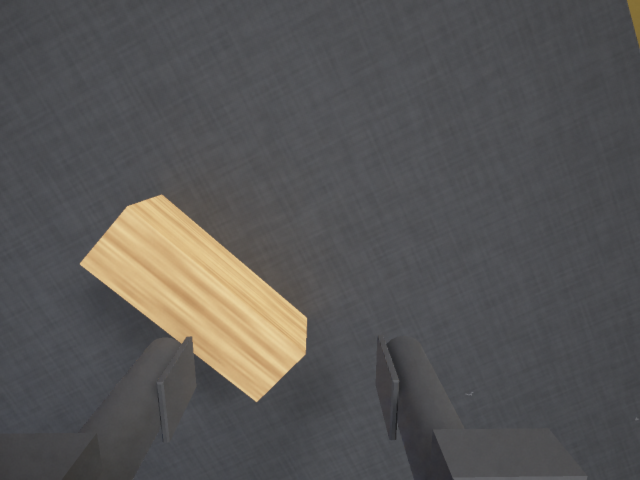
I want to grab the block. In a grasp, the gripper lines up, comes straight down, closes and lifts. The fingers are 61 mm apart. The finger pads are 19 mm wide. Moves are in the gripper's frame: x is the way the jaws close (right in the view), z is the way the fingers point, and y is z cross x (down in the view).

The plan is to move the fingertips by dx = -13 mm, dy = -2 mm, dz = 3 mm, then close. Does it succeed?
No
